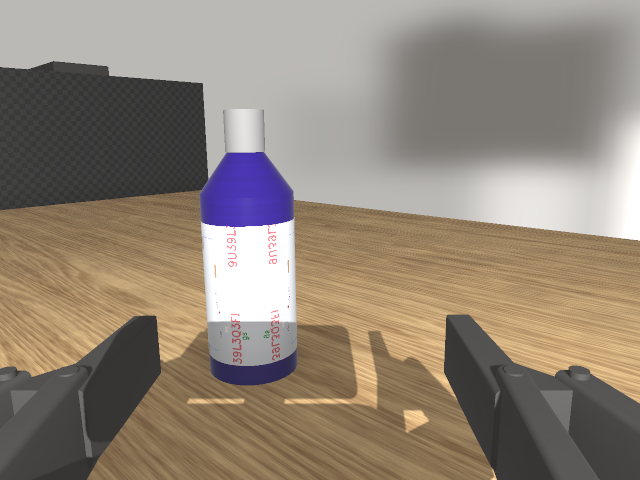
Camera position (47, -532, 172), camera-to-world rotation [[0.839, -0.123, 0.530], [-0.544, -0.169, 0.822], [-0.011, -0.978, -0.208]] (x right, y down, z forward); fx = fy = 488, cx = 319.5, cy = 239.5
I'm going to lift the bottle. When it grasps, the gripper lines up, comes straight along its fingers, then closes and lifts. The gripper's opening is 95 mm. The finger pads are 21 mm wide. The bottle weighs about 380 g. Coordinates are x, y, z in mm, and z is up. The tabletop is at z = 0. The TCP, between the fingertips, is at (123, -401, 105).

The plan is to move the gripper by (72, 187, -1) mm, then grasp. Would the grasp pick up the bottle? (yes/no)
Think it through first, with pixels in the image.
Open fingertips: (189, 234) and (319, 233)
Their height above the table: 104 mm
Way in: clear.
The fingers overlap it by 30 mm from their tips.
Width at the pads: 65 mm
Once gripped, the pads press on it about 5° from head-on.
Weight: about 380 g
Center of mass: (250, 267)
The pads can hold that.
Answer: yes

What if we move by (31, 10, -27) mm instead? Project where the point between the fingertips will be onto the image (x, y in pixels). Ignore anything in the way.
(357, 380)

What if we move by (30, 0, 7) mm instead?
(372, 306)
